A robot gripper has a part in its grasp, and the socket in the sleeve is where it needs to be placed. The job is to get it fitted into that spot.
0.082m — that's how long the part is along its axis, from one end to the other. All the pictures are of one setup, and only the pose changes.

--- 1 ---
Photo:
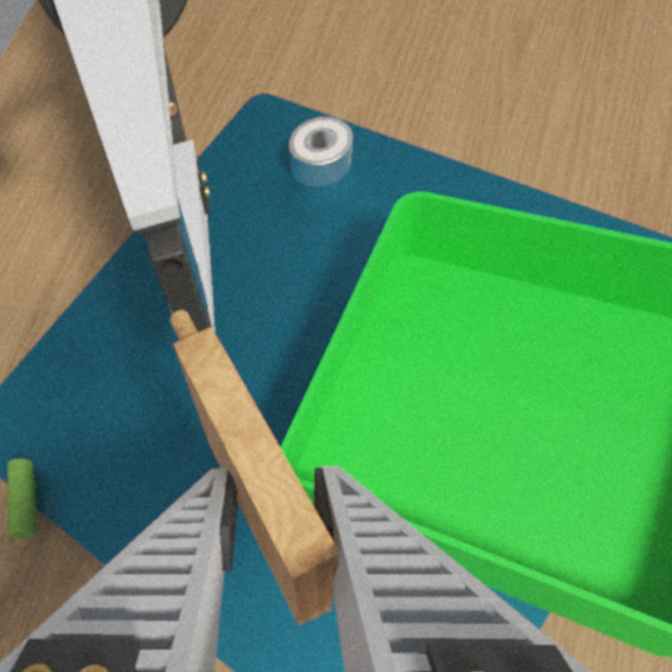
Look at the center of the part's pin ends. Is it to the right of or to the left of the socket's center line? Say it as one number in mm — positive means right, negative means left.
-1

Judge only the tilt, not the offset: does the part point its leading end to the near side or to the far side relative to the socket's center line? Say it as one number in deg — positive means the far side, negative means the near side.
11

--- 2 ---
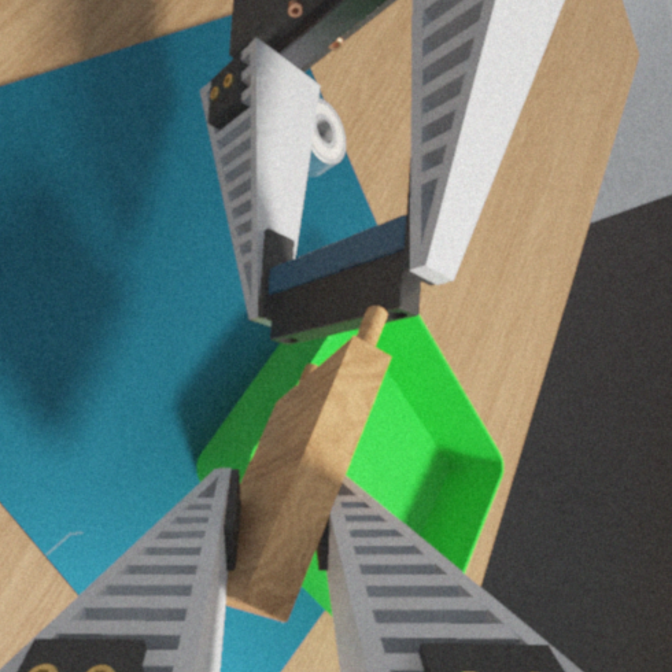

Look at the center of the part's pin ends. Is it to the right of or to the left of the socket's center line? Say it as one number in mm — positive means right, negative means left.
2

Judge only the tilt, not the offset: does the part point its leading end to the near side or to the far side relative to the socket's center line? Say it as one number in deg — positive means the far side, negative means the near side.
19

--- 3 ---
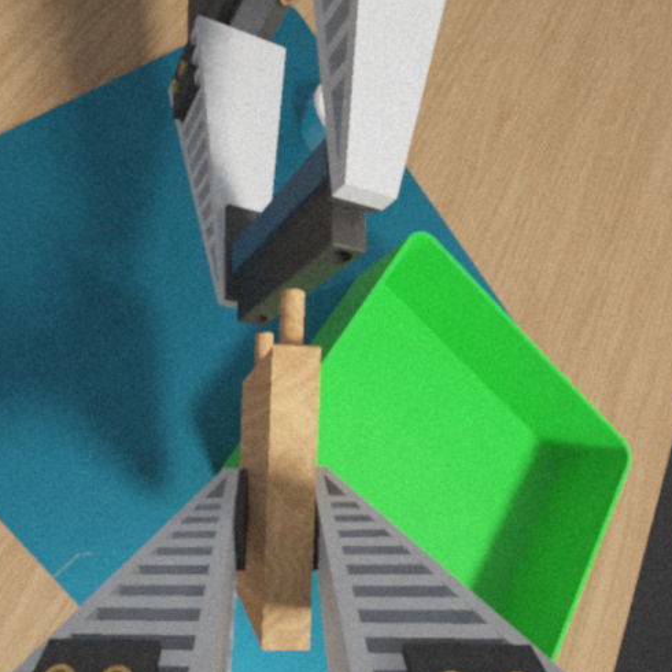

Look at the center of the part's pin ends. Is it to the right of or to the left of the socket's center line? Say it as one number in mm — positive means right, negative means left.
-4

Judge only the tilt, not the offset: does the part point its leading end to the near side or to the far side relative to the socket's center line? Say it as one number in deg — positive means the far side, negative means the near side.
-5

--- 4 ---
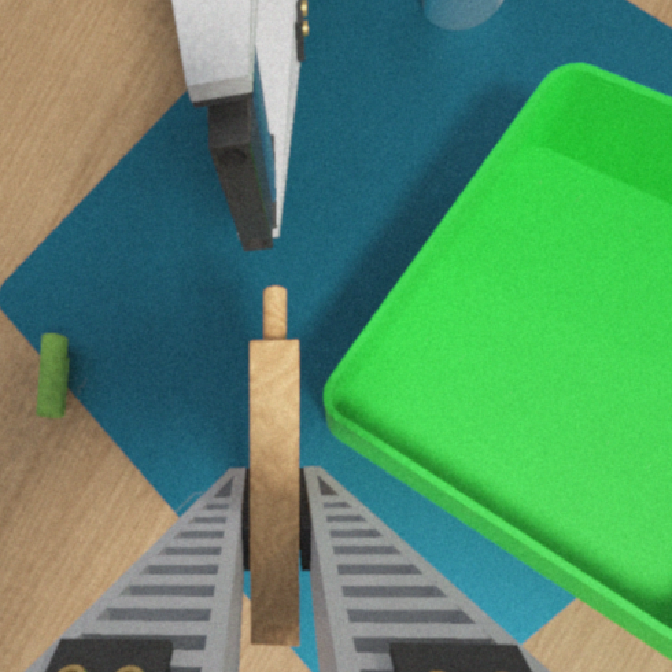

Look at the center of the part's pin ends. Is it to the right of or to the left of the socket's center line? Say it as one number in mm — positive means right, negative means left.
7

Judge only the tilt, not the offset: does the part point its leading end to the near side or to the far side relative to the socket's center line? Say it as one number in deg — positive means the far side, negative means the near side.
-1
